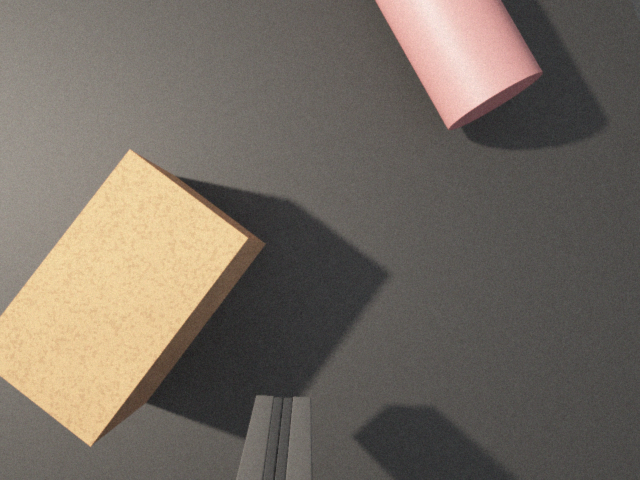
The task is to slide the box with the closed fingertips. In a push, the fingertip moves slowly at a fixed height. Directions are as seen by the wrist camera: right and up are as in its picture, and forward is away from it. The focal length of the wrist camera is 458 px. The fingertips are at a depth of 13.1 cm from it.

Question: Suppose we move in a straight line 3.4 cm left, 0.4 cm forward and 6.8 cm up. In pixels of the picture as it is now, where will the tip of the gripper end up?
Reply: (170, 181)

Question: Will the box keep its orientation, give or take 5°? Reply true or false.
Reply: false

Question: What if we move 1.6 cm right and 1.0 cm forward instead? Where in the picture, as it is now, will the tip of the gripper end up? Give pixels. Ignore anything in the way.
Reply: (337, 403)
